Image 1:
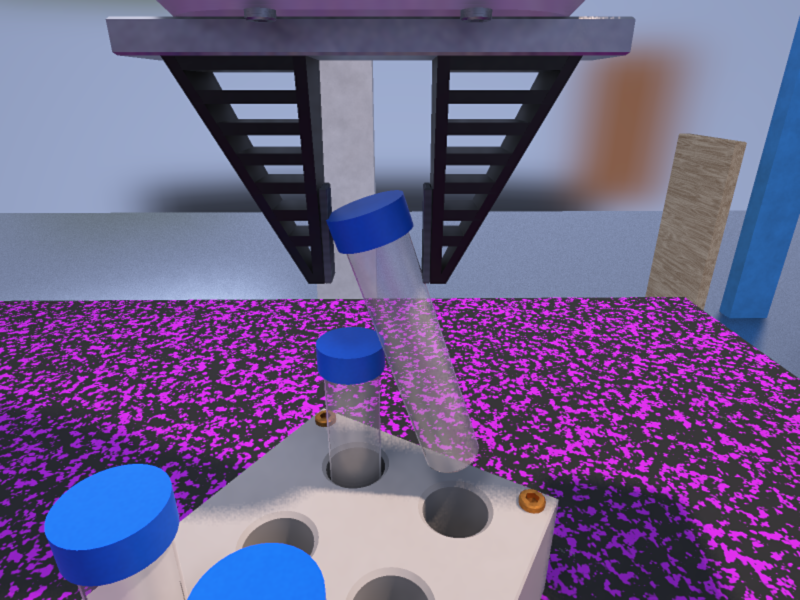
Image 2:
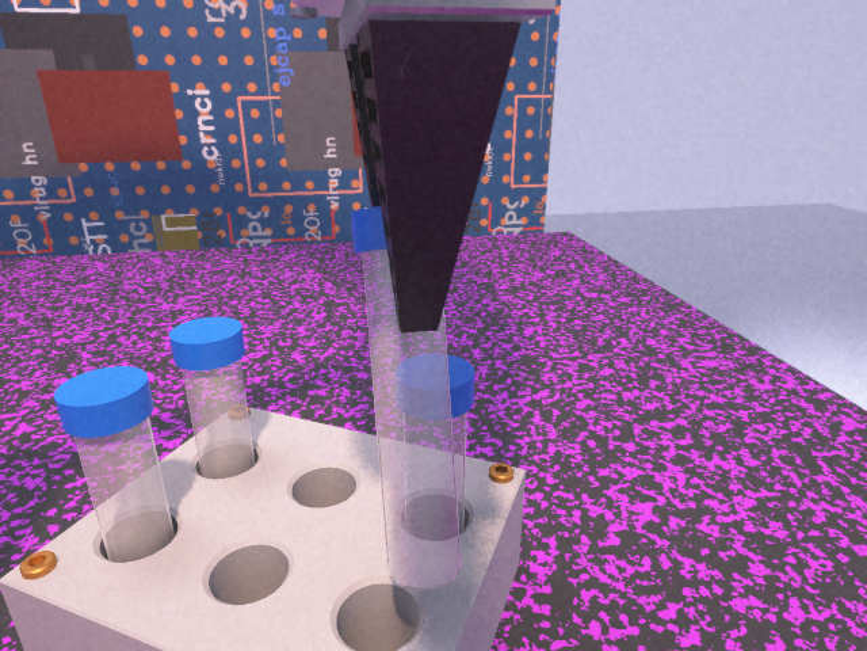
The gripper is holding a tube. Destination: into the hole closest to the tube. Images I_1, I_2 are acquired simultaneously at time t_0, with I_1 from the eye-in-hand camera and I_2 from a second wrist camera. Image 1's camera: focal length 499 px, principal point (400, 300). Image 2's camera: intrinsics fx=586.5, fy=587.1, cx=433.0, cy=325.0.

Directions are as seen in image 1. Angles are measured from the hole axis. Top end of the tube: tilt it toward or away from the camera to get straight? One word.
away
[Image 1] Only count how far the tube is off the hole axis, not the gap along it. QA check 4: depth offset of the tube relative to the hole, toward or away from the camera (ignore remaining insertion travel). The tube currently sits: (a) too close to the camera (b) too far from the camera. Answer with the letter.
b
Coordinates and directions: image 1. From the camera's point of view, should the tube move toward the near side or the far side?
Toward the near side.
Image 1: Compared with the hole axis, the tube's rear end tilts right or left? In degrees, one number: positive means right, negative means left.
-18
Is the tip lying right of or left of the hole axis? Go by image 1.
Left
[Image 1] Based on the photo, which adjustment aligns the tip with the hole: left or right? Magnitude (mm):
1.4 mm right
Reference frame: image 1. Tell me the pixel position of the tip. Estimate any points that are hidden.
(452, 454)
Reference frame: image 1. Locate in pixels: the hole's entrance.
(455, 507)
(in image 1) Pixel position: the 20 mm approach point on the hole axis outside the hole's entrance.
(459, 443)
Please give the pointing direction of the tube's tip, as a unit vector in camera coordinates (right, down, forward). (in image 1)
[0.31, 0.87, 0.39]
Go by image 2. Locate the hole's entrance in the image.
(378, 612)
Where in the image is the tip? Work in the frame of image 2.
(425, 572)
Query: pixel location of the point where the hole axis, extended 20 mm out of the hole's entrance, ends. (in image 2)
(374, 533)
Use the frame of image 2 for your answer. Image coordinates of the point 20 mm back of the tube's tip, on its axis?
(417, 472)
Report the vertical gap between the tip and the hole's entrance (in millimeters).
8.9
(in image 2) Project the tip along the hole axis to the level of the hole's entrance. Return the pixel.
(425, 605)
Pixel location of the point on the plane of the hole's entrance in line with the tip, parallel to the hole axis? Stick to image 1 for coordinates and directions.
(451, 480)
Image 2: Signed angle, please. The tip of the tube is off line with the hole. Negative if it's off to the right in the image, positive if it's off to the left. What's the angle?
-3°
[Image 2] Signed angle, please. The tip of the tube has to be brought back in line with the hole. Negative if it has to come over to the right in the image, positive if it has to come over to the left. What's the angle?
3°
